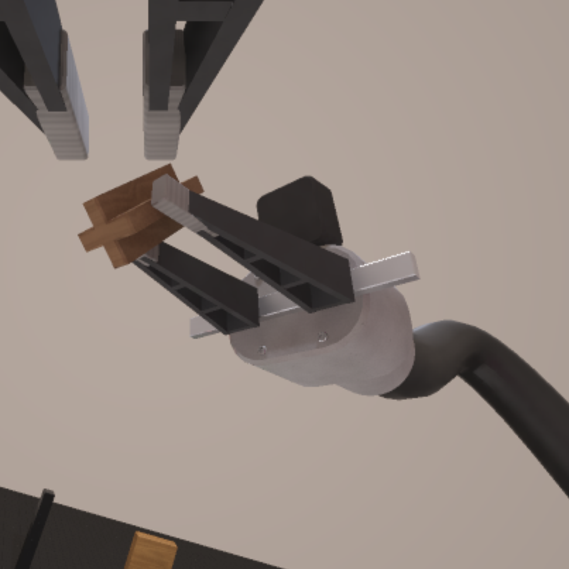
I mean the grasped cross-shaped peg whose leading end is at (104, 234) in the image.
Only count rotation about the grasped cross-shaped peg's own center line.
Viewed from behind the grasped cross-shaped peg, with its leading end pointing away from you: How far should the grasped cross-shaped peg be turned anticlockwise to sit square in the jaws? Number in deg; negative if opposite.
-4
